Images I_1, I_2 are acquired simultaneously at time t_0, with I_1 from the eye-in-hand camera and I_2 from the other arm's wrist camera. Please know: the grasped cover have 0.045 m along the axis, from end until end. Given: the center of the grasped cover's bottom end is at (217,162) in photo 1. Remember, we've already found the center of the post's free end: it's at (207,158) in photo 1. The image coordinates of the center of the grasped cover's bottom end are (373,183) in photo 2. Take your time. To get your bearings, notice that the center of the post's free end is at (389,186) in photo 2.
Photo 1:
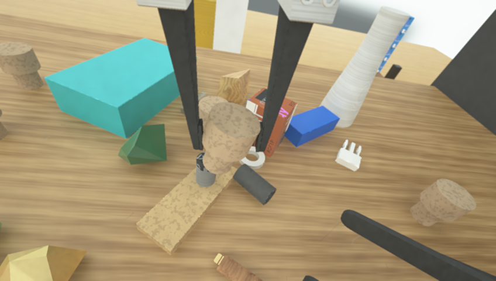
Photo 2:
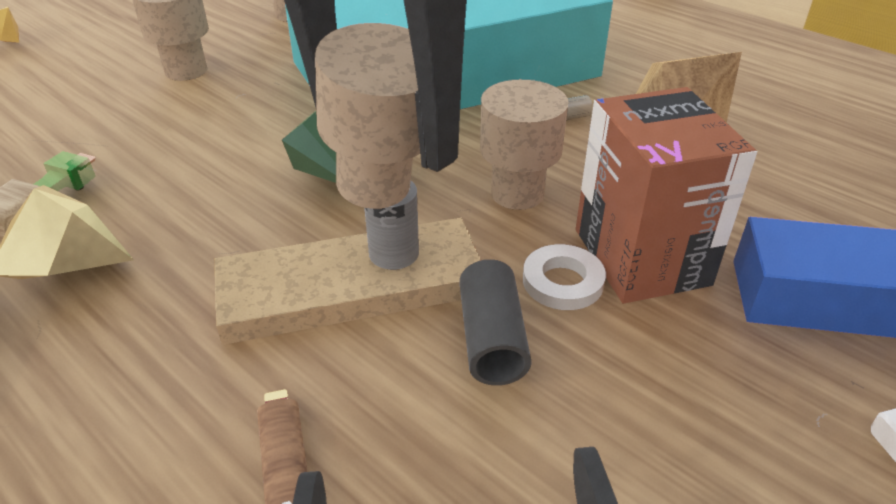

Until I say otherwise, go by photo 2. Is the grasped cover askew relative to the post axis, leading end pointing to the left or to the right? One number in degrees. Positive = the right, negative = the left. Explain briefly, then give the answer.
Leading end at (373,183)
30 mm back along its center line: (377,104)
If it were straight, that would be at (366,95)
The difference has a component of 11.2 px to the right
At about 3.59 px/mm, that's 11.2 / 3.59 = 3.1 mm
Its tail end leans asin(3.1 / 30) = 6° that way, so its leading end points to the left
So: -6

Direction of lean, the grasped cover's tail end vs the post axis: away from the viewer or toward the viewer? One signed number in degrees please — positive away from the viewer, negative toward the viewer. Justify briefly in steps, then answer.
Leading end at (373,183)
30 mm back along its center line: (377,104)
If it were straight, that would be at (366,95)
The difference has a component of 7.3 px toward the viewer
At about 1.75 px/mm, that's 7.3 / 1.75 = 4.2 mm
Its tail end leans asin(4.2 / 30) = 8° that way, so its leading end points away from the viewer
So: -8

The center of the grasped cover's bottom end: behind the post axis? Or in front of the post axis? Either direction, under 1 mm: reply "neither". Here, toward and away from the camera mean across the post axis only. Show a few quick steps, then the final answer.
Photo 2: leading end at (373,183), post at (389,186)
Photo 1: leading end at (217,162), post at (207,158)
Let g be the gap along the axis, d the offset away from photo 2's camera, and s the offset to the right in photo 2
s ≈ -5.1 mm
In photo 2 it looks 1.1 mm out along the axis: 0.82 g + 0.58 d + 0.01 s = 1.1
In photo 1 it looks 7.8 mm across the axis (right is positive): -0.74 d + 0.68 s = 7.8
Solving: g = 12.2 mm, d = -15.2 mm
So: in front

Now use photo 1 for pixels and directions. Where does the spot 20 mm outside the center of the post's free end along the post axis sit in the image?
(208,141)

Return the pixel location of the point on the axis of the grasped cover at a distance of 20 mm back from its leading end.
(224,145)

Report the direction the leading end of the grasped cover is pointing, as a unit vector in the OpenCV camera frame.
[-0.35, 0.67, 0.66]

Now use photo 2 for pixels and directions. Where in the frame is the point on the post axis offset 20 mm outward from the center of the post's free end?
(386,134)

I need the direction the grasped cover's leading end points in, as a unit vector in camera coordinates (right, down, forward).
[-0.12, 0.66, 0.74]

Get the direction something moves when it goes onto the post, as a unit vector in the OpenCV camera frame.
[0.00, 0.76, 0.65]

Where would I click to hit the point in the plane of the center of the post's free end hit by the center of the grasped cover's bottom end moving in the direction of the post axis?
(376,214)

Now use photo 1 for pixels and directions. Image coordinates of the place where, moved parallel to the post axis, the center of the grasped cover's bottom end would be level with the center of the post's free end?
(216,172)

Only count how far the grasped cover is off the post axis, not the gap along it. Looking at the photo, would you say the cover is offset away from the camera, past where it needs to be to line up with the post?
No

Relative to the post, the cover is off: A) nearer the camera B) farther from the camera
A
